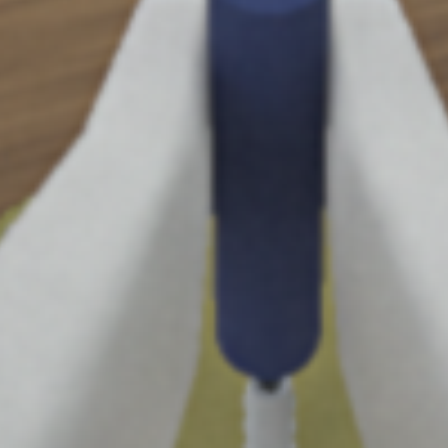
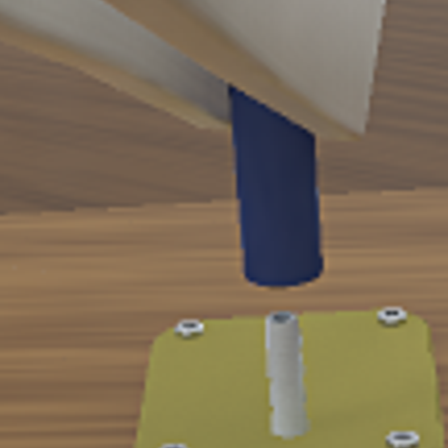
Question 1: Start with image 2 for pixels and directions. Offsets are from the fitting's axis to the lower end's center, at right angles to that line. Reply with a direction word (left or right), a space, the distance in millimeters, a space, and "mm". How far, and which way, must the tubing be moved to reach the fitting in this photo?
left 1 mm
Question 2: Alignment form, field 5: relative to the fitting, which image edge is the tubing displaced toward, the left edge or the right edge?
Right edge
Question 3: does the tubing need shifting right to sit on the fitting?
no
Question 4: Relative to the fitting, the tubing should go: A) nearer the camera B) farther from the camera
A
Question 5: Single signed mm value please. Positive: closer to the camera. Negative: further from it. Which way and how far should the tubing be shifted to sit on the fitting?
2
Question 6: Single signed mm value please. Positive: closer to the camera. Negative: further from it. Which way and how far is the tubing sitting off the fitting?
-2
